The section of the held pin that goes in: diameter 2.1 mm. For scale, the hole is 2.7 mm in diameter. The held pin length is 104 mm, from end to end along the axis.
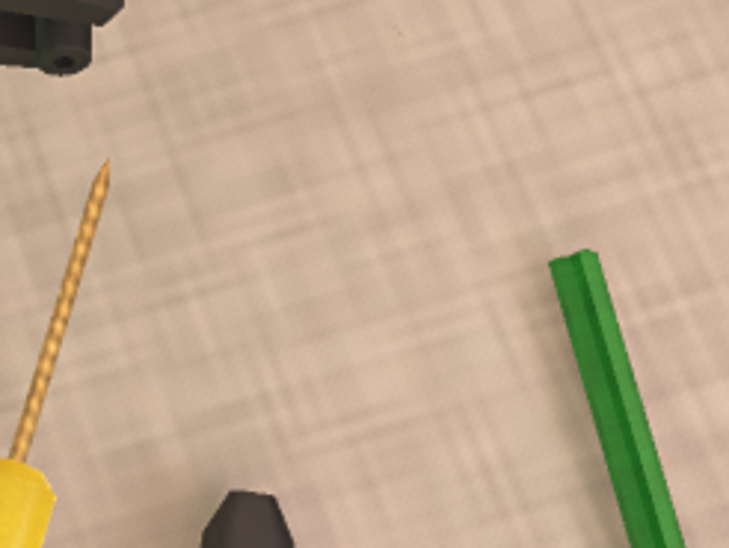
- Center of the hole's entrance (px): (63, 63)
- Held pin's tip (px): (108, 159)
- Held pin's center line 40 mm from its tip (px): (12, 472)
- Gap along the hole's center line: 13.0 mm
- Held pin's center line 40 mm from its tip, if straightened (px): (116, 490)
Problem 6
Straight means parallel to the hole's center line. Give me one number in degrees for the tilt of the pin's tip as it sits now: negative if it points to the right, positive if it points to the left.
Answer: -16°
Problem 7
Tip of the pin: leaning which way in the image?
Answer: Right
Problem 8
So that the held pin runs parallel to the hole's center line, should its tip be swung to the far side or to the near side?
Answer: Near side
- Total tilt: 17°
